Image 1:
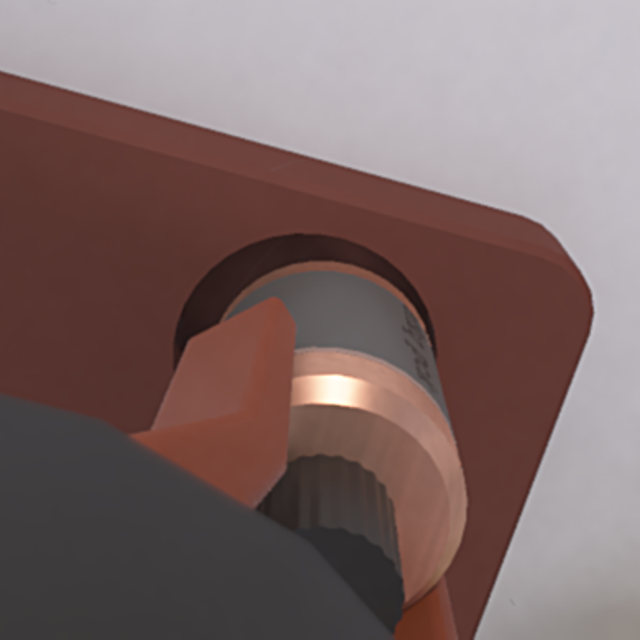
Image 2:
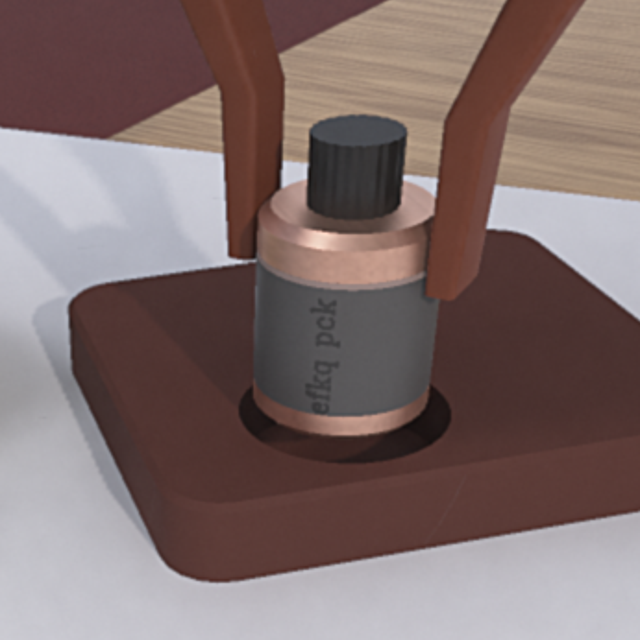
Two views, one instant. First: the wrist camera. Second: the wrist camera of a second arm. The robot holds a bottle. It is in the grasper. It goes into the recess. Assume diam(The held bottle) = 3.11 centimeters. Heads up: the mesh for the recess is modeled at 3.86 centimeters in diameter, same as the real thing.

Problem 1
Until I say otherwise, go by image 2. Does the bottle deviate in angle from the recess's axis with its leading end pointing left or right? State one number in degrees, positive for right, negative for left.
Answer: 0

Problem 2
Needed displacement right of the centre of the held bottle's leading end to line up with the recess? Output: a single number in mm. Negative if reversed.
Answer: 1.0

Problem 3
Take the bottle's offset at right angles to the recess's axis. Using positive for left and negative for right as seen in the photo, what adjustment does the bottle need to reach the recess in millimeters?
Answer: -1.0 mm

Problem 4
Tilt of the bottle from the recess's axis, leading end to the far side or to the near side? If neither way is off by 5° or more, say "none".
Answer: none

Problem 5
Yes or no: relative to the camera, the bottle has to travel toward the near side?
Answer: No

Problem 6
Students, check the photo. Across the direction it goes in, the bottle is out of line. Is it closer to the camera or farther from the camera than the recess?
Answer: Closer
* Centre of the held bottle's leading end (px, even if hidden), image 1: [321, 359]
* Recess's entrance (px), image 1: [304, 358]
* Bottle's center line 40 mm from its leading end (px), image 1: [321, 536]
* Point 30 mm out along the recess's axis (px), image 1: [301, 476]
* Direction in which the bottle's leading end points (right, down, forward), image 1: [0.00, -0.23, 0.97]
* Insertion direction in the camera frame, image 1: [0.00, -0.23, 0.97]
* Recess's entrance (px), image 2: [343, 409]
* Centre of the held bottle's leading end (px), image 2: [338, 402]
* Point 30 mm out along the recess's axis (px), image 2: [354, 255]
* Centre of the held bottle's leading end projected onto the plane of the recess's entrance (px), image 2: [337, 416]
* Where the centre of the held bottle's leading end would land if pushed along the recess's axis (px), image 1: [321, 350]

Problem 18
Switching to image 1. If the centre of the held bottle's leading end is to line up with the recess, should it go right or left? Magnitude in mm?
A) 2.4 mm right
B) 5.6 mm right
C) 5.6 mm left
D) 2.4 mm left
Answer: D

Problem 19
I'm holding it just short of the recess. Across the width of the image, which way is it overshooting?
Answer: To the right.
